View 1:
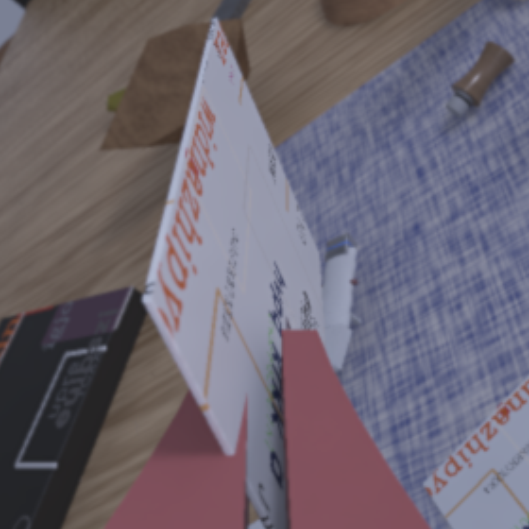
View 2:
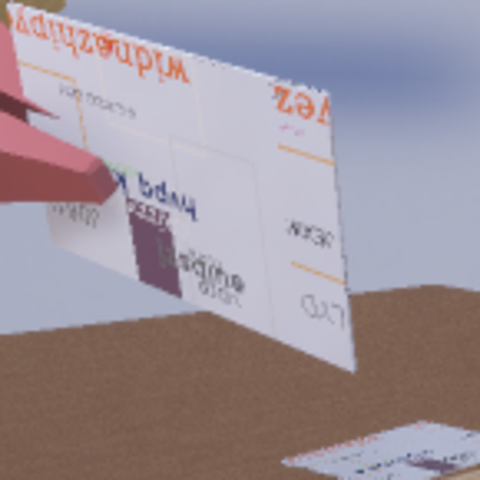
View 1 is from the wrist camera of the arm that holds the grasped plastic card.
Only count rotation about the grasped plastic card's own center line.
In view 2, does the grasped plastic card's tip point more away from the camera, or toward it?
toward

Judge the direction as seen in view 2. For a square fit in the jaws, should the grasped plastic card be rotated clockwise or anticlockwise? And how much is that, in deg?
anticlockwise, 21°
